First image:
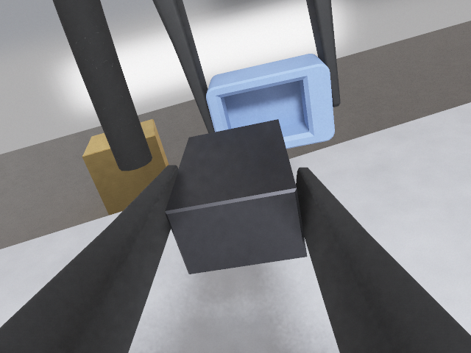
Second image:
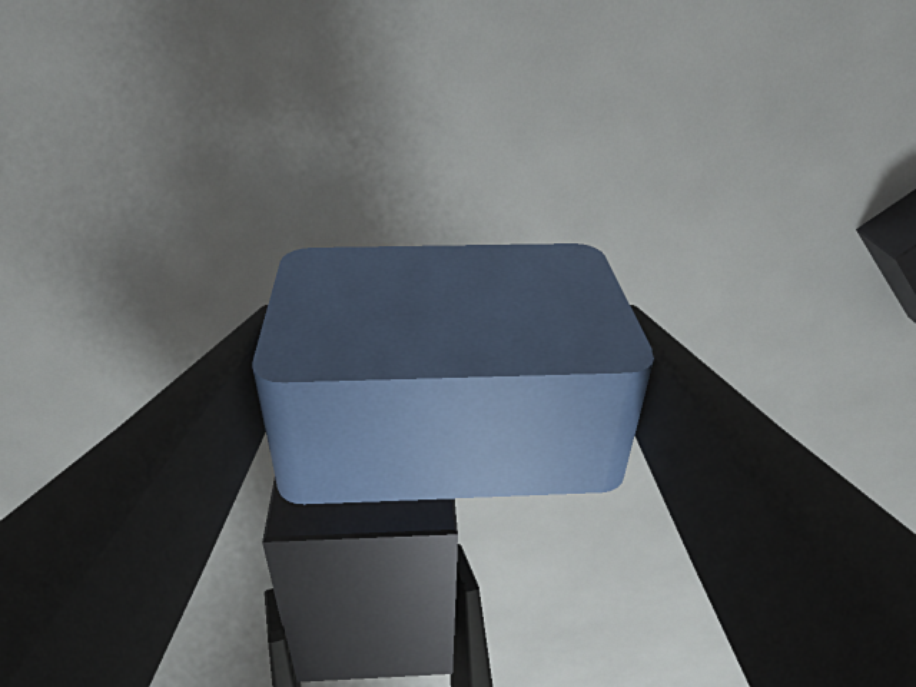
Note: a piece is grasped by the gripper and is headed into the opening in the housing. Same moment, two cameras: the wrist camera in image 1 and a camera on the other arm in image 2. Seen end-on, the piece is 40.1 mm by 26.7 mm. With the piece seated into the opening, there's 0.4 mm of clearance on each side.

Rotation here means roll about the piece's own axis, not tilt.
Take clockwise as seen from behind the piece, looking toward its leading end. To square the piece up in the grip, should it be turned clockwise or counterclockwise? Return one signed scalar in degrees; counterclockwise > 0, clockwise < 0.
-13

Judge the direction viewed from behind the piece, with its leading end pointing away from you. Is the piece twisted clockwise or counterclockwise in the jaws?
counterclockwise

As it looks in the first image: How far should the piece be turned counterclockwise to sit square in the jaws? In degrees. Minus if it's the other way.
-13

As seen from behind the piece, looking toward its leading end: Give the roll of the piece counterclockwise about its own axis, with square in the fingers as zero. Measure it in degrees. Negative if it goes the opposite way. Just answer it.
13
